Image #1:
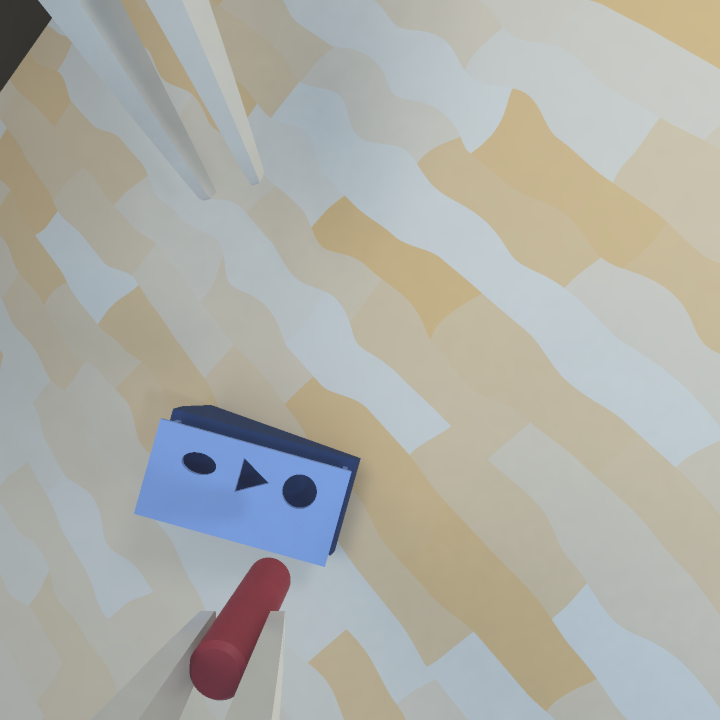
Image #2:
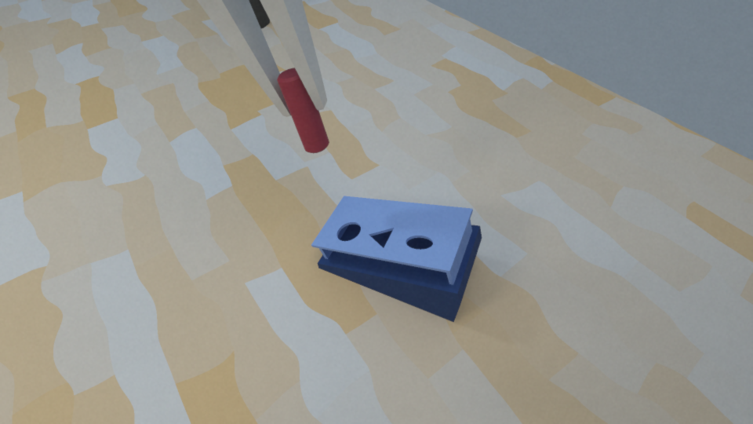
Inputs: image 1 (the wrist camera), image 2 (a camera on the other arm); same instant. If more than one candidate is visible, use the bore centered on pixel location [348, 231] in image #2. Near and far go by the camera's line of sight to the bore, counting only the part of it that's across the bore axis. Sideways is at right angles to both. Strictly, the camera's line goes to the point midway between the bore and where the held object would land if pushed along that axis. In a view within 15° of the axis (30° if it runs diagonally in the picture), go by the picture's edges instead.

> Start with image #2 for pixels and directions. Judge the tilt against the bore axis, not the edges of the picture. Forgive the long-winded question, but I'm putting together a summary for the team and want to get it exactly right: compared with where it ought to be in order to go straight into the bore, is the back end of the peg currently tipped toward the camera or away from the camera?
Toward
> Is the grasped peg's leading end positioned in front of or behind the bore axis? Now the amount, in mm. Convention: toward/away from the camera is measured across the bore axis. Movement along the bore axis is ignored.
9.3 mm behind
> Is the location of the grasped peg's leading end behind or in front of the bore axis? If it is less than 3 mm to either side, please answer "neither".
Behind
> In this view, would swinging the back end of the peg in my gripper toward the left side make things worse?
No
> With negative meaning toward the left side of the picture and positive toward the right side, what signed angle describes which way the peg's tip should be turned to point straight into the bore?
+5°
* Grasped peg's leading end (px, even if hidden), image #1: (270, 577)
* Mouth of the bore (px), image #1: (299, 491)
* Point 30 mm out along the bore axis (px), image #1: (291, 509)
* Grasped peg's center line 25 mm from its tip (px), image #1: (250, 612)
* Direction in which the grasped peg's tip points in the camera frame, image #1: [0.10, -0.01, 1.00]
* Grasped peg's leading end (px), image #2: (317, 147)
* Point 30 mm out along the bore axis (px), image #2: (335, 206)
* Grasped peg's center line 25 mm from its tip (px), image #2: (306, 116)
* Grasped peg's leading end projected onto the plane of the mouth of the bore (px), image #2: (353, 221)
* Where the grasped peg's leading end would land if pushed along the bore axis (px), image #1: (296, 510)
